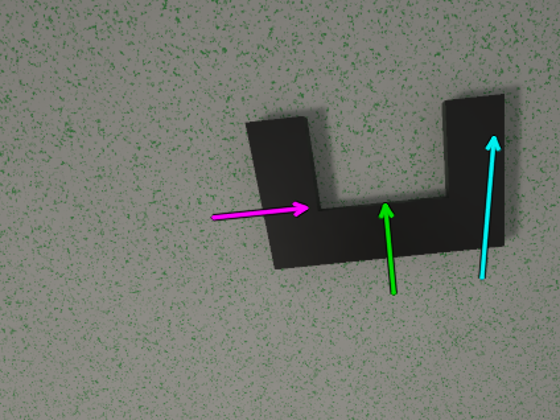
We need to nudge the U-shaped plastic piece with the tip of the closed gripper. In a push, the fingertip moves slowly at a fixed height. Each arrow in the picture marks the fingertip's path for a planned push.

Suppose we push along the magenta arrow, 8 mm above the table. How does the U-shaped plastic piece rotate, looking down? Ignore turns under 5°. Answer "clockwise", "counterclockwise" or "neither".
neither

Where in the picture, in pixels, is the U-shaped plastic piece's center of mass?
(383, 201)

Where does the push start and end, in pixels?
From (213, 217) to (305, 207)
